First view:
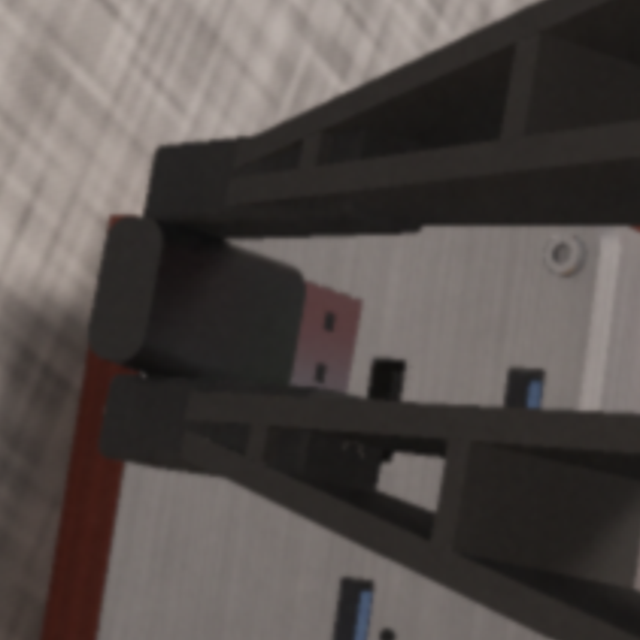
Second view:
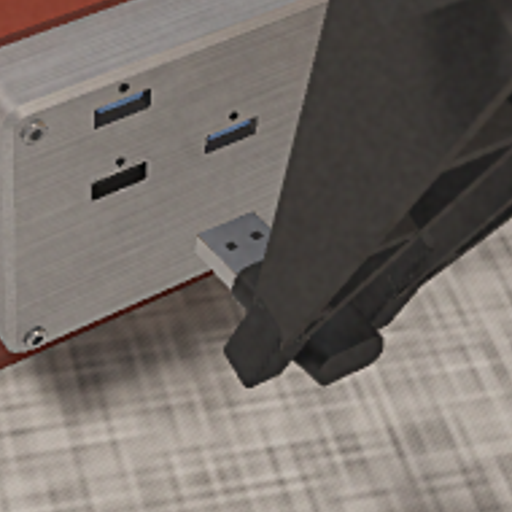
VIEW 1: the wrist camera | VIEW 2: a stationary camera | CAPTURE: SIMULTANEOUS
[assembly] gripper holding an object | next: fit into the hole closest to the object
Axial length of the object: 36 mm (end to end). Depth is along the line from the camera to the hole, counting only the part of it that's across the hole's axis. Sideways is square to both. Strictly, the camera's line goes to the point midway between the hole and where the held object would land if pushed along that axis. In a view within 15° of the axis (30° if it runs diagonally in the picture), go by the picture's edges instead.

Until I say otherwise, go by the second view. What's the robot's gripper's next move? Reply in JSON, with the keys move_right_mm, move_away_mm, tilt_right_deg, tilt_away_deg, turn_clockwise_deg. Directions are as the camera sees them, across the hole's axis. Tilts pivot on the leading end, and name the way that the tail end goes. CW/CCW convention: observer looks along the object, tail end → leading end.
{"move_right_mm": 1.3, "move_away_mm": 0.1, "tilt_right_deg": -2, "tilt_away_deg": 2, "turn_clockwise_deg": -2}

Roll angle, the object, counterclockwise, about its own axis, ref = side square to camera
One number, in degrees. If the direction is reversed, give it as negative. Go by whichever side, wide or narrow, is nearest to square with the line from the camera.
-35

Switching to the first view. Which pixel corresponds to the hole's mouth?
[519, 421]

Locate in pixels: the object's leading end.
[336, 354]

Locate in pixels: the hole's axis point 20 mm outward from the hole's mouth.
[422, 391]

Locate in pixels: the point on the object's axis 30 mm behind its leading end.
[163, 299]

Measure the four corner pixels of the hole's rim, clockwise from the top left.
[508, 366], [546, 368], [531, 478], [493, 474]

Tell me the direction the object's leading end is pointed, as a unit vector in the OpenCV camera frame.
[0.63, 0.21, 0.75]

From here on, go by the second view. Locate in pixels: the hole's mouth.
[122, 108]

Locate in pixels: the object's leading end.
[223, 231]

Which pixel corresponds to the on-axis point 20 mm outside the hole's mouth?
[181, 173]

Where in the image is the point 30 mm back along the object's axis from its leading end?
[329, 338]

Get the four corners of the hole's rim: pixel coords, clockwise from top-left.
[94, 109], [151, 87], [150, 107], [93, 129]

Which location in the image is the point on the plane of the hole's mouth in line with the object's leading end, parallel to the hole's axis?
[117, 113]

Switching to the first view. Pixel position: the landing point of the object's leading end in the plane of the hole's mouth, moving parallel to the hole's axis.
[516, 411]
